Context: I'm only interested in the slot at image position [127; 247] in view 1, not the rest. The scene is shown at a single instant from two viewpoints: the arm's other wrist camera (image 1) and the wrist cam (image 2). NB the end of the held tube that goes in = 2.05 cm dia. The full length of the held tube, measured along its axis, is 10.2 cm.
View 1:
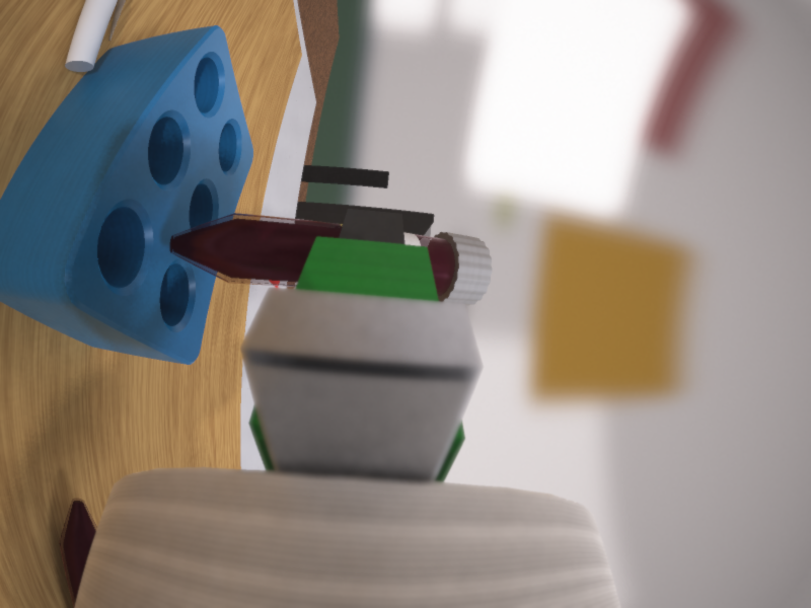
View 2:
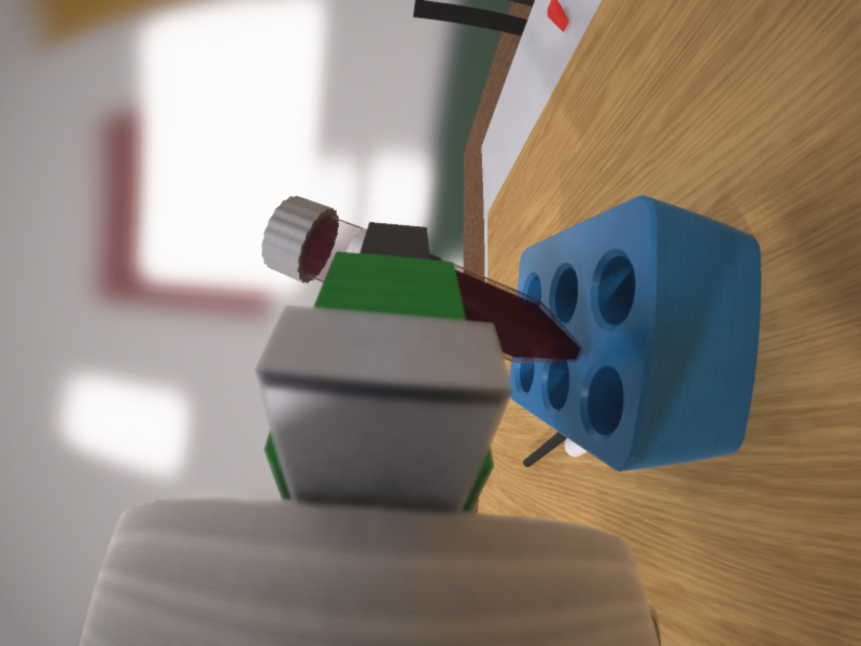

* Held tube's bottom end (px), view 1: [171, 244]
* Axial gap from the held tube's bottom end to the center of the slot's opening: 4.8 mm
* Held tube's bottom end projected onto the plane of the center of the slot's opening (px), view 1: [159, 243]
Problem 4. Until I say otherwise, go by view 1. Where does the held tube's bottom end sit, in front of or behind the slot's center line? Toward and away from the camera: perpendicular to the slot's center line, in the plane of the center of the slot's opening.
Behind
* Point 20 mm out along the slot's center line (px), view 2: [540, 400]
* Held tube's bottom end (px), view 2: [578, 354]
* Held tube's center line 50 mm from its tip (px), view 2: [430, 290]
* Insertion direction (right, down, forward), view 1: [-0.99, -0.09, -0.11]
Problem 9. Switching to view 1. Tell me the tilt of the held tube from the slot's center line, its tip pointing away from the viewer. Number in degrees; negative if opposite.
-20
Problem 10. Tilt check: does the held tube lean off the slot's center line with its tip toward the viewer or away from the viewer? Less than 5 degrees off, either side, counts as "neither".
Toward
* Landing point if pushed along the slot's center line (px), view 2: [591, 354]
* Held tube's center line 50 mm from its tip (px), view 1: [333, 256]
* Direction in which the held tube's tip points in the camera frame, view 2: [0.92, 0.39, -0.04]
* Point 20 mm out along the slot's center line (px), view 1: [189, 250]
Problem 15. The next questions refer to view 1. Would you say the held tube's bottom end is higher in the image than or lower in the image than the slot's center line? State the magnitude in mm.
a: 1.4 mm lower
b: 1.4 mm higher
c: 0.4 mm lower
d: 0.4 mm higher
b
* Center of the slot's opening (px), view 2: [599, 400]
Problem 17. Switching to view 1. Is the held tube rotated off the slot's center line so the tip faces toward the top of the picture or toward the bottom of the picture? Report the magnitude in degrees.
Up, 1 degree
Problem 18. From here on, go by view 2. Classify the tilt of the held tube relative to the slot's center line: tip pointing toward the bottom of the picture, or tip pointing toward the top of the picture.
Down
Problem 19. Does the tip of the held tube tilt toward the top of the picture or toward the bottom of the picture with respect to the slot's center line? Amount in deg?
Down, 19 degrees
